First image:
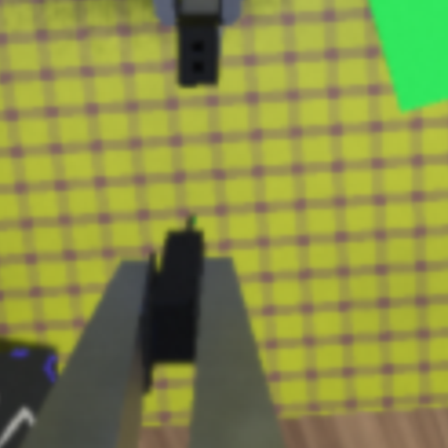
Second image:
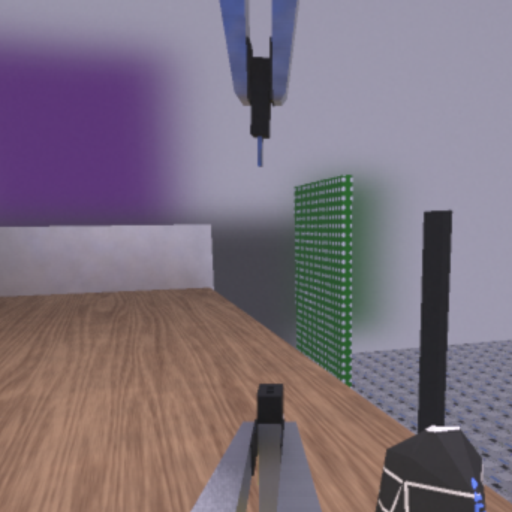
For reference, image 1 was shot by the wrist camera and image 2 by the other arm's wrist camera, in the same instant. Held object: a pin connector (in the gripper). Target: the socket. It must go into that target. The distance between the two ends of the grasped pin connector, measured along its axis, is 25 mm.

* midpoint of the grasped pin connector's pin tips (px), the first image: (192, 232)
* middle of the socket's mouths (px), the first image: (197, 57)
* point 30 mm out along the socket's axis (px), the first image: (188, 121)
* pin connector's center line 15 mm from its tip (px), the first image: (181, 288)
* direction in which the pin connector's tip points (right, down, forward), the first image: [0.05, -0.26, 0.96]
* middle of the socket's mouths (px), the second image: (270, 389)
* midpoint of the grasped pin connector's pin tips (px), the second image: (259, 166)
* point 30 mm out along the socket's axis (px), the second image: (268, 285)
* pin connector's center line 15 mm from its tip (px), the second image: (261, 105)
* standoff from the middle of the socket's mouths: 60.9 mm
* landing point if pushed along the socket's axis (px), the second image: (264, 386)
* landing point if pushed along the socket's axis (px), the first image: (208, 75)
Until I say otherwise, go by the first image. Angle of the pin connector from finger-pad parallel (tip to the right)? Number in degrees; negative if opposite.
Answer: 2
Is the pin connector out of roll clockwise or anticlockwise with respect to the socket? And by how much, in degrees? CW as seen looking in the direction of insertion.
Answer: Can't tell exactly from this view: probably between 18 deg clockwise and 15 deg anticlockwise. A closer look or another angle would help.
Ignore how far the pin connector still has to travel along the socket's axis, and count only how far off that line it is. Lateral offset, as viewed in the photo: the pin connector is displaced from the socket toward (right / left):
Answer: Right
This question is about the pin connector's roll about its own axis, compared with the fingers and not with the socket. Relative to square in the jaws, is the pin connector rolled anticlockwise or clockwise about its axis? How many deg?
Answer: Hard to tell from this view: probably between 15 deg clockwise and 19 deg anticlockwise. A closer look or another angle would help.
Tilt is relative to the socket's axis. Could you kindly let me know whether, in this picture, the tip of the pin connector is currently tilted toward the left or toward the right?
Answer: The tip is tilted toward the right.
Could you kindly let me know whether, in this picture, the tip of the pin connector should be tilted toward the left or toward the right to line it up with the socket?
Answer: The tip should be tilted toward the left.
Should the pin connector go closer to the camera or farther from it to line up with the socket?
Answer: Closer
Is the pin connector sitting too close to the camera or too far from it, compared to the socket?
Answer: Too far
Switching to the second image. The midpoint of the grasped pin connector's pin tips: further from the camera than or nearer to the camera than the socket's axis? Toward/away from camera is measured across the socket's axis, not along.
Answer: further
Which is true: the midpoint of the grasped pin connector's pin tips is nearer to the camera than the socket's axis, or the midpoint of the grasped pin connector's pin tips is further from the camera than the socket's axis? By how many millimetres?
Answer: 3.3 mm further
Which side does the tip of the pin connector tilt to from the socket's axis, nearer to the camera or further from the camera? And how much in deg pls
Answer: 0 deg
